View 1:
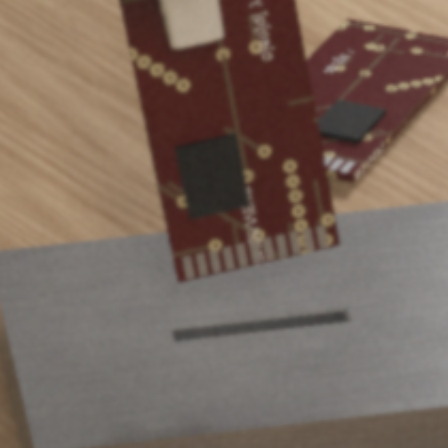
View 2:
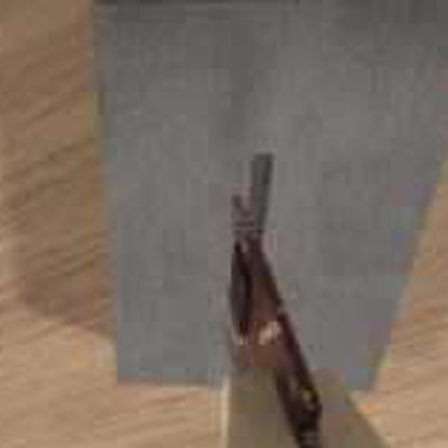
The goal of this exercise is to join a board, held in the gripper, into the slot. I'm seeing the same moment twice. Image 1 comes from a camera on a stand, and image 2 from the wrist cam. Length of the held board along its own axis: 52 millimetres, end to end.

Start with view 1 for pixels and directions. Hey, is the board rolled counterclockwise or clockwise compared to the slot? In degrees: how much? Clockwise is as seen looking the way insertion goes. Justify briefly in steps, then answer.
Across its tip, its midline runs from (177, 281) to (339, 244)
Matched to the slot, that would run from (177, 282) to (339, 243)
So it's rolled about 1° clockwise
Answer: Clockwise, 1 degree

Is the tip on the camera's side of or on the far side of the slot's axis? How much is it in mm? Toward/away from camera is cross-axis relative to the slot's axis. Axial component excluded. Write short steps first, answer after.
View 1: tip at (258, 262), slot at (260, 324)
View 2: tip at (231, 262), slot at (255, 221)
Let g be the gap along the axis, d the offset away from view 1's camera, and s the offset to the right in view 1
s ≈ 0.0 mm
In view 1 it looks 9.0 mm out along the axis: 0.85 g + 0.53 d = 9.0
In view 2 it looks -4.5 mm across the axis (right is positive): 0.94 d - 0.33 s = -4.5
Solving: g = 13.6 mm, d = -4.8 mm
Answer: Camera's side, 4.8 mm

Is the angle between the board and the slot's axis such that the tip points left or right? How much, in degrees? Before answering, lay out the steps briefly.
Tip at (258, 262)
30 mm back along its center line: (222, 76)
If it were straight, that would be at (254, 81)
The difference has a component of 32.5 px left
At about 7.03 px/mm, that's 32.5 / 7.03 = 4.6 mm
Its back end leans asin(4.6 / 30) = 9° that way, so its tip points right
Answer: Right, 9 degrees

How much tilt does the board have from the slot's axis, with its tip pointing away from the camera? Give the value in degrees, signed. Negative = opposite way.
-5

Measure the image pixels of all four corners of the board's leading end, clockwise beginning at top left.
(176, 279), (338, 241), (340, 246), (178, 283)

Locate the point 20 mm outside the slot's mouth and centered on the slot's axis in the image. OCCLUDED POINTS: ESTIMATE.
(257, 208)

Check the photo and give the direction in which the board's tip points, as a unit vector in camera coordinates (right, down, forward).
[0.20, 0.86, 0.47]

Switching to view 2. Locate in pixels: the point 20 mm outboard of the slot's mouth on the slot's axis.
(261, 291)

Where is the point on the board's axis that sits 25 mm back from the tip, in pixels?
(257, 349)

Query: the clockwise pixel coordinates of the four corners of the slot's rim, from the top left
(252, 155), (273, 155), (258, 279), (240, 278)

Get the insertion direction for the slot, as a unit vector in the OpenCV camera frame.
[0.09, -0.71, 0.70]

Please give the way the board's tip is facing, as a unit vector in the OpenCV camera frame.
[-0.01, -0.61, 0.79]

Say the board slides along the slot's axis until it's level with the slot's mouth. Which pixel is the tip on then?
(229, 217)

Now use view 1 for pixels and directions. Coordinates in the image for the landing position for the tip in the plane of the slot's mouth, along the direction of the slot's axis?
(260, 341)

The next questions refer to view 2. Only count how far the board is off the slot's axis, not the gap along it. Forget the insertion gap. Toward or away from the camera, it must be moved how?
Away from the camera

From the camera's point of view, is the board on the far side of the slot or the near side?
The near side

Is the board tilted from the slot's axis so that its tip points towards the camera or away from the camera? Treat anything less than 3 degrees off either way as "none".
Away

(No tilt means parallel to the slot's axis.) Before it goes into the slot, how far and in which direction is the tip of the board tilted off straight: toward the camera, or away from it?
7° away from the camera
